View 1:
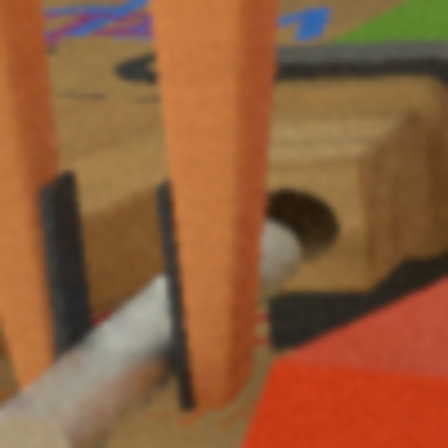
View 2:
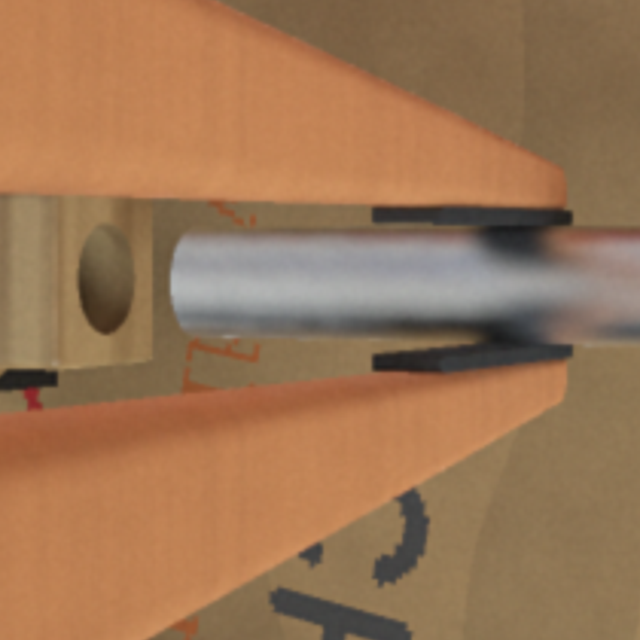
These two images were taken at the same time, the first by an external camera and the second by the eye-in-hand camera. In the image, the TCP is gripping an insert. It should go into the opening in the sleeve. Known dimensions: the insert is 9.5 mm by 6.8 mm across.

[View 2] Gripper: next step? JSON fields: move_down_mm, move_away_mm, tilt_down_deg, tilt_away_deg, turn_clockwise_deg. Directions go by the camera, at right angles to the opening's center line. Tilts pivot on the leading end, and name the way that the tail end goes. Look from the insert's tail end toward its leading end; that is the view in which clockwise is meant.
{"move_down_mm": -0.2, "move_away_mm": 0.0, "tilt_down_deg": 0, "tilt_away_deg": 0, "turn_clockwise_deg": 0}
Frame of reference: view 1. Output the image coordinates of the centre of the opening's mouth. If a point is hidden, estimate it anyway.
[288, 226]
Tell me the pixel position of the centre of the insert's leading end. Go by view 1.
[252, 255]
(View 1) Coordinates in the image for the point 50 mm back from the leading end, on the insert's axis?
[57, 423]
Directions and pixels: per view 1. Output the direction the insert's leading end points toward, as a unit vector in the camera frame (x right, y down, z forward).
[0.24, -0.14, 0.96]
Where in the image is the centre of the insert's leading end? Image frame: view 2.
[196, 281]
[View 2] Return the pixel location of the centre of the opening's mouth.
[107, 278]
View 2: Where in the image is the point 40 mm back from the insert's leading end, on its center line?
[614, 285]
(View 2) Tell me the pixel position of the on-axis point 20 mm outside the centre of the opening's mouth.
[296, 280]
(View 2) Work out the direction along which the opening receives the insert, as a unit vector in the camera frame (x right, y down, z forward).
[-0.93, 0.00, 0.36]
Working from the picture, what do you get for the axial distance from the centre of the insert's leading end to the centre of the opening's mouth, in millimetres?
9.7 mm
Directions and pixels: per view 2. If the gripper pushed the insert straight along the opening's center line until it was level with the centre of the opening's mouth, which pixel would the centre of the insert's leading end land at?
[106, 281]
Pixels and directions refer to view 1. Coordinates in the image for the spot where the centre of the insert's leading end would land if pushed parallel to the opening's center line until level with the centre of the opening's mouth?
[286, 226]
